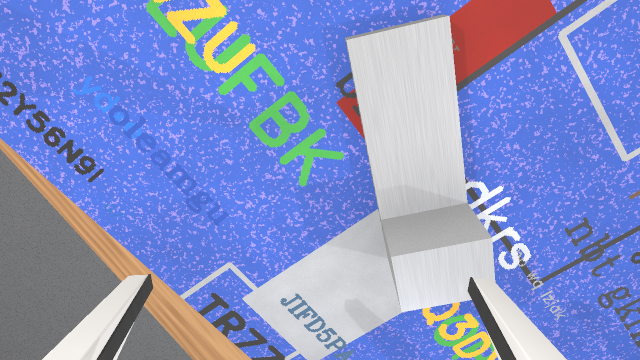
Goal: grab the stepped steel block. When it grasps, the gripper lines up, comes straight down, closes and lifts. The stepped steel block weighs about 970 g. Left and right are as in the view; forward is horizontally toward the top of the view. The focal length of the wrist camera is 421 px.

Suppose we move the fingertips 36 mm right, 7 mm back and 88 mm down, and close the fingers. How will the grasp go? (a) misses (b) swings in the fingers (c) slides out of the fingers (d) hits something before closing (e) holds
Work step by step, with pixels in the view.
Open fingertips: (280, 190) and (481, 192)
Their height above the table: 6 mm
Way in: clear.
The fingers overlap it by 6 mm from their tips.
Width at the pads: 47 mm
Once gripped, the pads press on it about 10° from head-on.
Weight: about 970 g
Center of mass: (423, 199), 2 mm horizontally from the middle of where it's gripped
The pads can hold that.
Answer: e

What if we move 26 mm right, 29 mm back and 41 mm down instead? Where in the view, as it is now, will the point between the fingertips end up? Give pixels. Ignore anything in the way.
(368, 277)

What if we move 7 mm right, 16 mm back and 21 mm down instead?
(328, 282)

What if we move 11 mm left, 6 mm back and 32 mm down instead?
(287, 247)

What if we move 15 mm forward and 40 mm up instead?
(306, 332)
